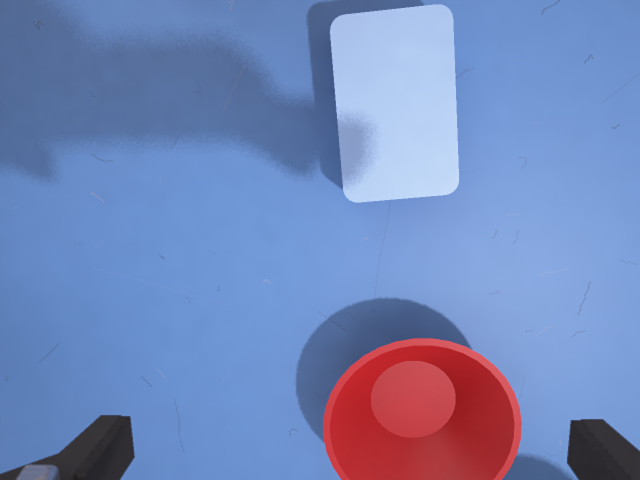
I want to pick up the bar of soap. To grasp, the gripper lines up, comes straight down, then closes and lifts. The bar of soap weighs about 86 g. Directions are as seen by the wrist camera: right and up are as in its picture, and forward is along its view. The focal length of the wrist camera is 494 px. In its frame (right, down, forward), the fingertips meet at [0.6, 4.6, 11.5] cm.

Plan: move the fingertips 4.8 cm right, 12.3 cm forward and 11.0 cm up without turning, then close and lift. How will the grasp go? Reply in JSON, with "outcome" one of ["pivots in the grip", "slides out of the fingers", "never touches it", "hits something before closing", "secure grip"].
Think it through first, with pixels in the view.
Open fingertips: [327, 110] and [539, 105]
Their height above the table: 0.8 cm
Way in: clear.
The fingers overlap it by 1.7 cm from their tips.
Width at the pads: 5.3 cm
Once gripped, the pads press on it head-on.
Weight: about 86 g
Center of mass: [393, 109], 0.1 cm horizontally from the middle of where it's gripped
The pads can hold that.
Answer: {"outcome": "secure grip"}
